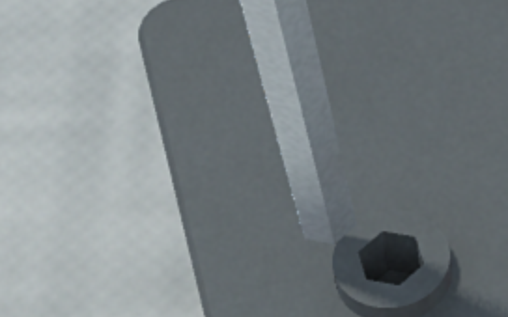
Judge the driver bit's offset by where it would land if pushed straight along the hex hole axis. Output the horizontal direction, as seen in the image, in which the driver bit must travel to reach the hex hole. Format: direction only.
right
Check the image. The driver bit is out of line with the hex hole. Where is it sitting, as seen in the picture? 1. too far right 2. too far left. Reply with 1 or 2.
2
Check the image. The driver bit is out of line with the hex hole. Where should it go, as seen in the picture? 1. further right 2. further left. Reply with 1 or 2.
1
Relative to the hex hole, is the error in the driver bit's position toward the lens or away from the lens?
Away from the lens
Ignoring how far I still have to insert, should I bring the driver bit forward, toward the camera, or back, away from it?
I should bring it forward.
